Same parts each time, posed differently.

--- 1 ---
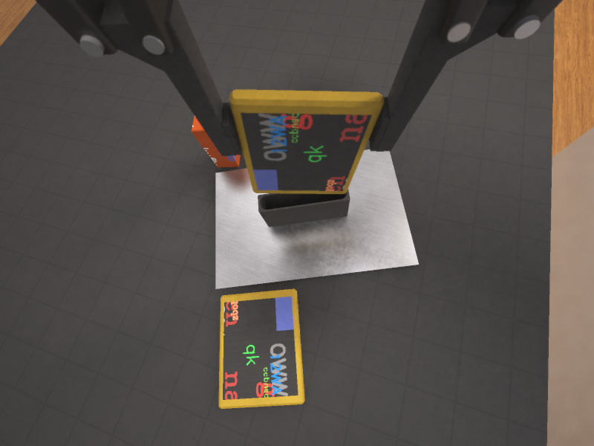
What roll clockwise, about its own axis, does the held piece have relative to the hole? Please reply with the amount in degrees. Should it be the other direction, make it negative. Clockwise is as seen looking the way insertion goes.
6
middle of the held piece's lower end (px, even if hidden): (299, 189)
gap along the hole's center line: 21.5 mm

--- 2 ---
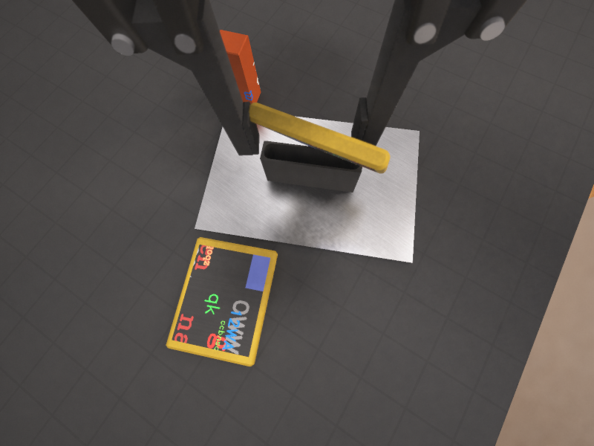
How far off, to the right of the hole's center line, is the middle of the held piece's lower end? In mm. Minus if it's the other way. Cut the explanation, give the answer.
17.3
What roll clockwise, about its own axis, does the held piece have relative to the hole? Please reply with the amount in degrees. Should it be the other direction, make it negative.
17
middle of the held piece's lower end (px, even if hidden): (341, 152)
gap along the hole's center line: 2.6 mm

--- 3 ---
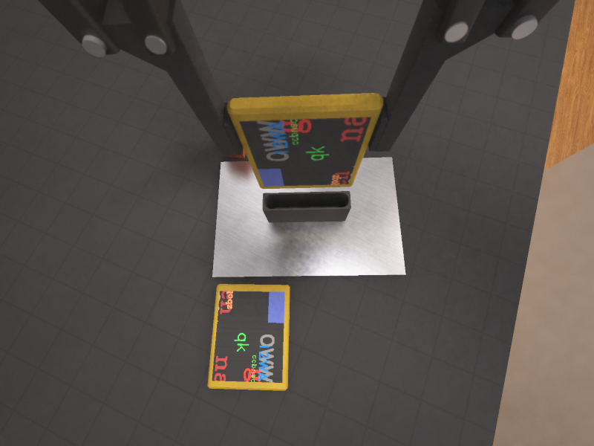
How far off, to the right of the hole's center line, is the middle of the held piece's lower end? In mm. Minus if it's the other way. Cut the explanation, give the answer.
0.0
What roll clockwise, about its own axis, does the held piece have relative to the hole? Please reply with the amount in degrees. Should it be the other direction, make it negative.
0
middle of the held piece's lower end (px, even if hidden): (306, 183)
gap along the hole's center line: 29.0 mm

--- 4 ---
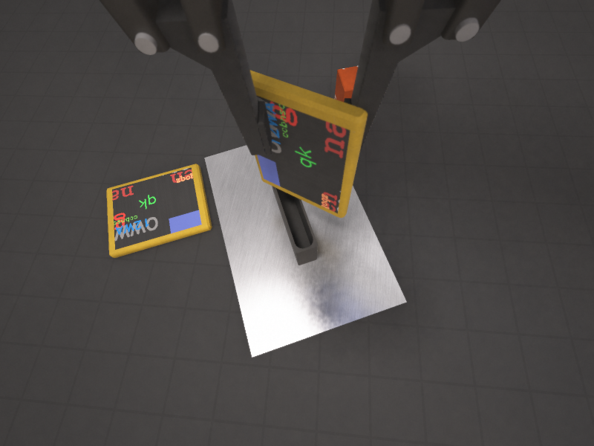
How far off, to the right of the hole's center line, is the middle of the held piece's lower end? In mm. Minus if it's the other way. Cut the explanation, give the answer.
7.5
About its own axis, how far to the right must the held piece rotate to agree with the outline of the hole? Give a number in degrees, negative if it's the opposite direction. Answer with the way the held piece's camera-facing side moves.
-41
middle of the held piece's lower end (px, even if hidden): (302, 195)
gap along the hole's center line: 1.7 mm

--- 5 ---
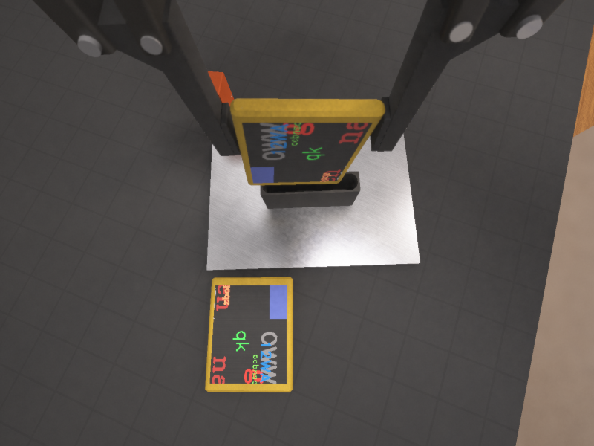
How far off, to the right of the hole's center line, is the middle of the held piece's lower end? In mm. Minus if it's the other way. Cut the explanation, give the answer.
-8.8
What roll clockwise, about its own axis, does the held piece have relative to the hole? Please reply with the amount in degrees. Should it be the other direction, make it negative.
-2
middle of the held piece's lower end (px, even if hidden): (294, 179)
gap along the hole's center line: 5.8 mm

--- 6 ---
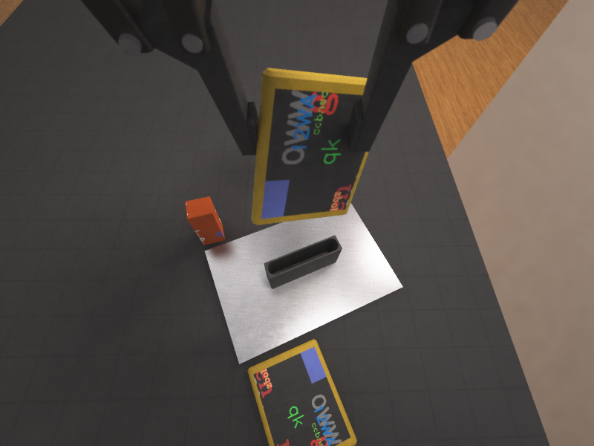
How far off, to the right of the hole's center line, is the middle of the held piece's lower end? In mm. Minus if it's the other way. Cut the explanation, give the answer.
-4.5
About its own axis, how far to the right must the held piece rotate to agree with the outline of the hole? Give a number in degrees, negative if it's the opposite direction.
5
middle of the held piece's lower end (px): (301, 217)
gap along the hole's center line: 68.6 mm

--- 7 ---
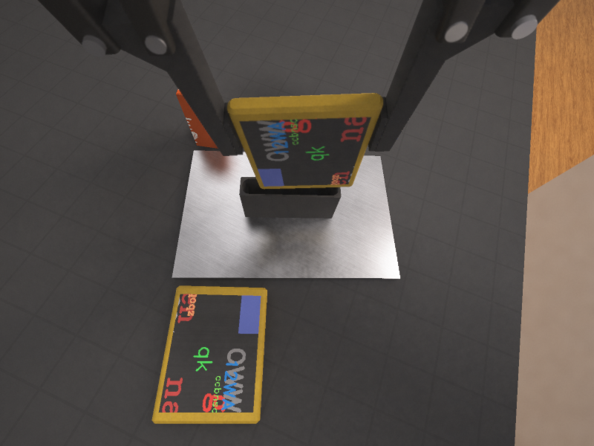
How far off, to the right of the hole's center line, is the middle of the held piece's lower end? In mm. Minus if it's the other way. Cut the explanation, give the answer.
8.6
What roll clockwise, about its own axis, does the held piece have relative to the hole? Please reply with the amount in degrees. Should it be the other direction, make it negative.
0
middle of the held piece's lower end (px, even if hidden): (306, 183)
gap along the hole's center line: 5.0 mm

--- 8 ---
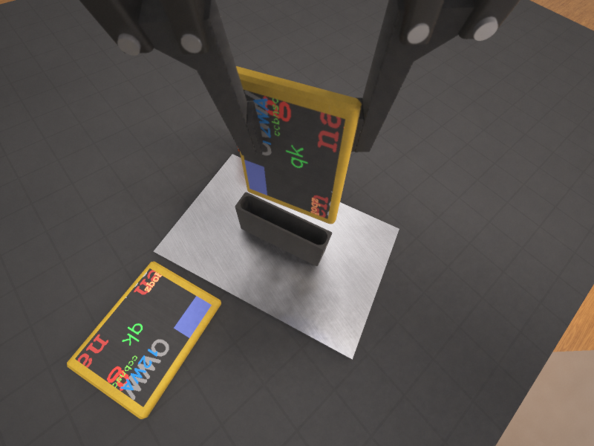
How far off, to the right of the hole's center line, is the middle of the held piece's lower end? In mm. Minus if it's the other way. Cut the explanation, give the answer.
3.8
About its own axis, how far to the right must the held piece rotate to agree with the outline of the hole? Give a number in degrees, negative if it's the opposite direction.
0
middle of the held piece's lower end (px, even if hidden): (290, 204)
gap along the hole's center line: 14.0 mm
